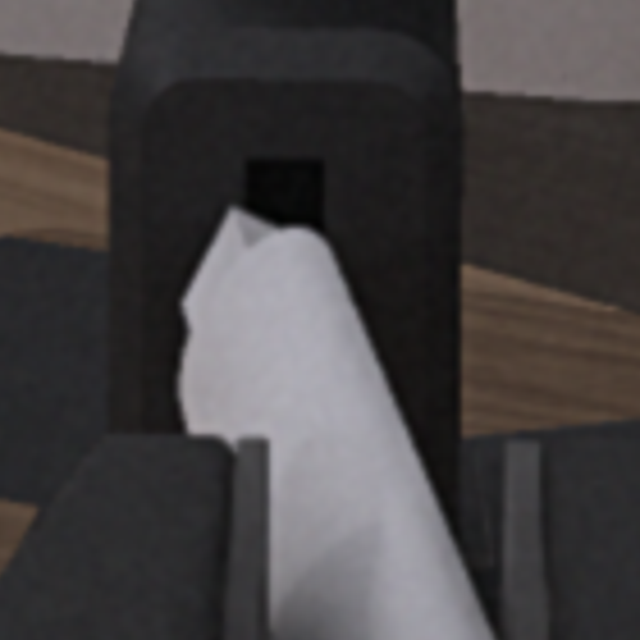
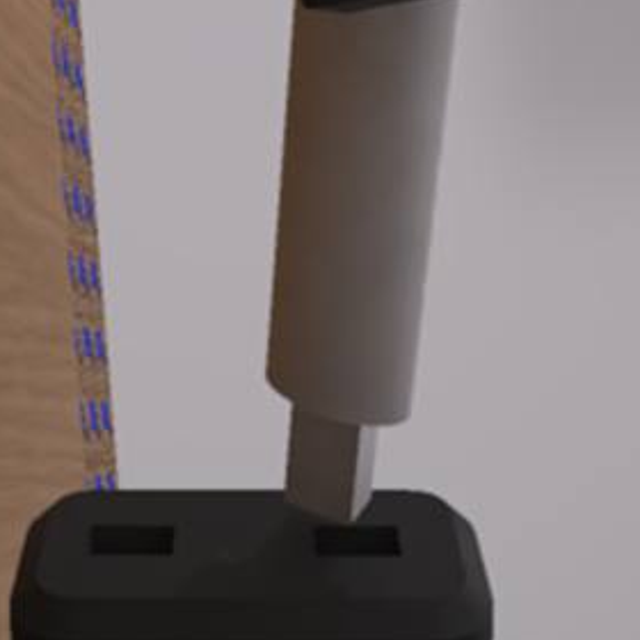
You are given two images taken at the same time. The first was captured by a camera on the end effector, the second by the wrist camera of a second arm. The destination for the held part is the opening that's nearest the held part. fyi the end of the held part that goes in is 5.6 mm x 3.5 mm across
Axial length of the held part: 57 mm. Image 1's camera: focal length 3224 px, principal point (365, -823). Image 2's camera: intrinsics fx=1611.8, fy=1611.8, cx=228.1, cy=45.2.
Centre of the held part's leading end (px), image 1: (236, 267)

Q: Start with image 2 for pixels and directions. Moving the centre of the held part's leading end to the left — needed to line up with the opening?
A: No

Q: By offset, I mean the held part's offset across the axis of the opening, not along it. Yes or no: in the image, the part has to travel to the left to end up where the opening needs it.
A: No
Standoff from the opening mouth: 1.8 mm
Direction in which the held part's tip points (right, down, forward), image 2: [-0.06, 0.92, 0.38]
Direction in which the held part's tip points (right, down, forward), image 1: [-0.15, -0.01, 0.99]
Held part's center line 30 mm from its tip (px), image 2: (361, 144)
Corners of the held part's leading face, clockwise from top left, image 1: (231, 206), (290, 234), (241, 329), (182, 301)

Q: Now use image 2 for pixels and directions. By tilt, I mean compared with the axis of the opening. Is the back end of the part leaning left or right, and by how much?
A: Right, 4°

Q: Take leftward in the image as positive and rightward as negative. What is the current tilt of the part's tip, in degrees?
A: 4°
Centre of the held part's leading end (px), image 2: (326, 501)
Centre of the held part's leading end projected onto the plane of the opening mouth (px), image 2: (326, 523)
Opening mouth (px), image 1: (283, 215)
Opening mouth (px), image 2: (356, 540)
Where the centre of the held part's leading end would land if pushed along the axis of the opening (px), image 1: (238, 253)

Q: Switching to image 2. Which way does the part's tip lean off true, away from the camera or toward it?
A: Away

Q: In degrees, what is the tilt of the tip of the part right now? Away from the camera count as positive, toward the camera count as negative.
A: +9°

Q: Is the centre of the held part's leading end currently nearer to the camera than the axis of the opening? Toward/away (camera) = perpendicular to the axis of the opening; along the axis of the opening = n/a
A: No

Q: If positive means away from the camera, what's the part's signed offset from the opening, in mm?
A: +2.3 mm
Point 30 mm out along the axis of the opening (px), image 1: (259, 484)

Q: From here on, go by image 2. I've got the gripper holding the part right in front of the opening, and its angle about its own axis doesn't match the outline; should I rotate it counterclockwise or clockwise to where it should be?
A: Rotate it 28° counterclockwise.

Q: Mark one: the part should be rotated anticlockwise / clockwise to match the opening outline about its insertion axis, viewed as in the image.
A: anticlockwise
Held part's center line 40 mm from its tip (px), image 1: (349, 607)

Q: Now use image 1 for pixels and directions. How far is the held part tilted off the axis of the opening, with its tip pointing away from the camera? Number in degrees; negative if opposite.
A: 5

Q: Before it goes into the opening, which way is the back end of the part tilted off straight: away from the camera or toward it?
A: The back end is tilted 5° toward the camera.

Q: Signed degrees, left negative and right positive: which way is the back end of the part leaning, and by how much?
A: +9°

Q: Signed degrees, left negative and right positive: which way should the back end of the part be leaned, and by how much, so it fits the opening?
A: -9°
